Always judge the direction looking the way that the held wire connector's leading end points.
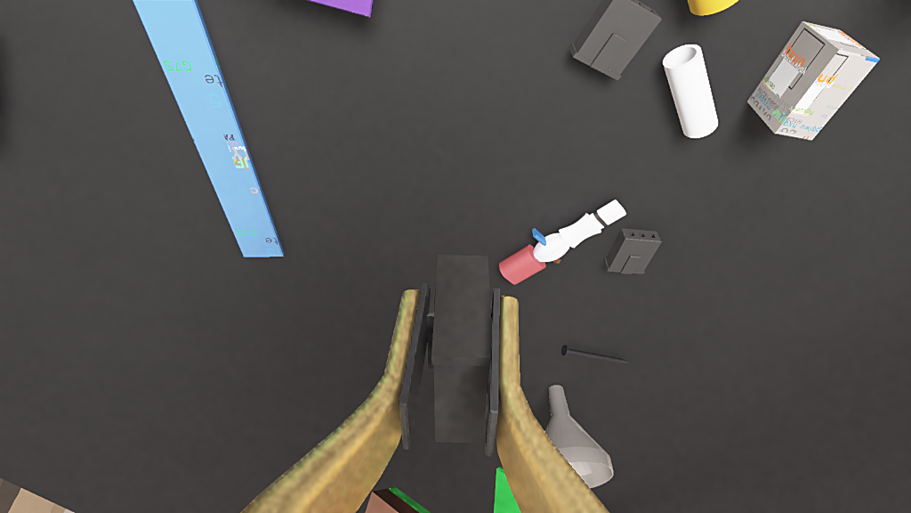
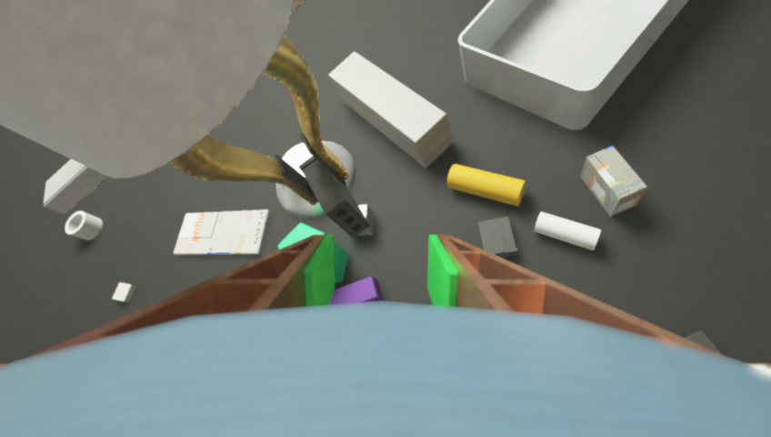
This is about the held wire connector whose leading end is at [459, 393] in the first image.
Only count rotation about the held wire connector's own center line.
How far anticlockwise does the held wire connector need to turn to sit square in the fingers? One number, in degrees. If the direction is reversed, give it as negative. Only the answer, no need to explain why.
-4
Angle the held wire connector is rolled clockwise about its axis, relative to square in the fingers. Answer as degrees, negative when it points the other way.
-4
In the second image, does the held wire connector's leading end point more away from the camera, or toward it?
toward
